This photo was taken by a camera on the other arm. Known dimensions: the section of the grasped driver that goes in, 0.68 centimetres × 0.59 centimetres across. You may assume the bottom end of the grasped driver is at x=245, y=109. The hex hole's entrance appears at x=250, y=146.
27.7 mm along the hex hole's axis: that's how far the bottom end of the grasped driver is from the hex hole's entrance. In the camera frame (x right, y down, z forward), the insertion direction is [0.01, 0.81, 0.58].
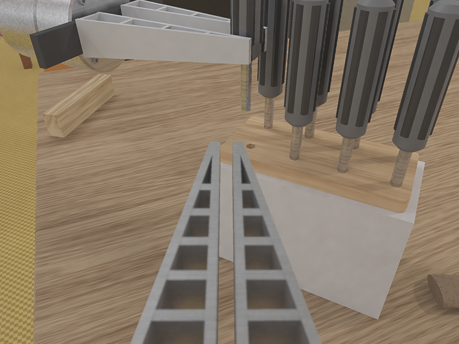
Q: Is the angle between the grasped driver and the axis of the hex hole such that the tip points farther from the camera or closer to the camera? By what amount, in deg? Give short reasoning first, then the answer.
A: If it were straight, the grasped driver would be seen about 64° from end-on
It's seen about 64° from end-on
Its back end leans 64 - 64 = 0°
Answer: 0°
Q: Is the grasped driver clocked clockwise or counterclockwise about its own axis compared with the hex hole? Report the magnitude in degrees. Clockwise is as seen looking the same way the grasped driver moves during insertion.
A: Unclear from this view: probably between 24° clockwise and 20° counterclockwise. I'd look again from closer, or from another side.
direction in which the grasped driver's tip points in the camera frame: [0.01, 0.81, 0.58]
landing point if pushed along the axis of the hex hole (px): x=245, y=146
